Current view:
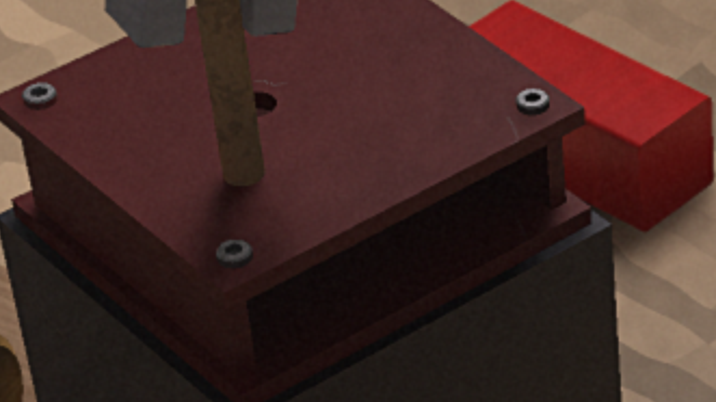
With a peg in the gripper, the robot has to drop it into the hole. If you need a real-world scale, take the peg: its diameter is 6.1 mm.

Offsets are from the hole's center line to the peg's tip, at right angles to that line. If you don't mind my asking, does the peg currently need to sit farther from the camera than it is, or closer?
farther

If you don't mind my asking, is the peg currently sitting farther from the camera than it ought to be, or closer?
closer

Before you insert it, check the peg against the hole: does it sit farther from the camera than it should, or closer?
Closer

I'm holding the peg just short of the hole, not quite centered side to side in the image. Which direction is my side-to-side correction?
Rightward.
